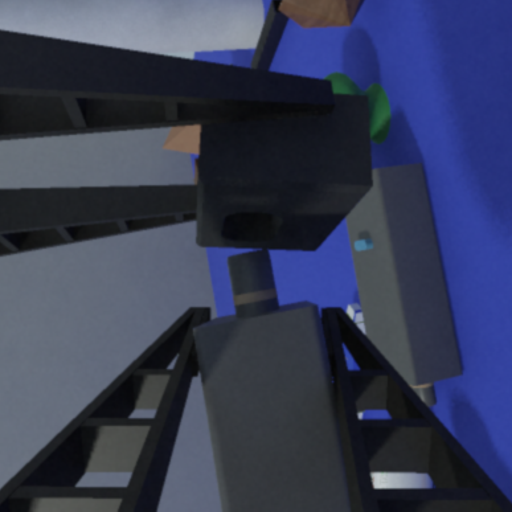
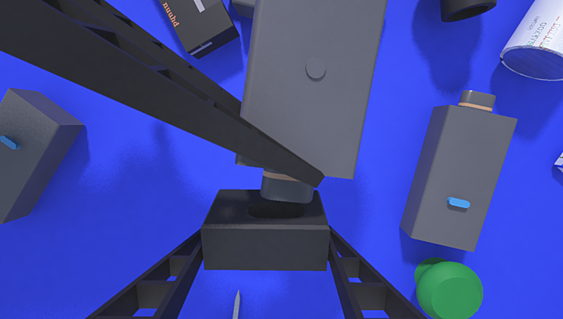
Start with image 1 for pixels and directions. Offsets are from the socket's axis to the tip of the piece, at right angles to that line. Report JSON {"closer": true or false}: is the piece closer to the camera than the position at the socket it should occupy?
{"closer": false}
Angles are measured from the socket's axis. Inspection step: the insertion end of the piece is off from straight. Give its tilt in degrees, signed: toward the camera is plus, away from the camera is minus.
9.3°
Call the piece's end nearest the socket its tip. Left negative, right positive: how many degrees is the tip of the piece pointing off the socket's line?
-11.4°
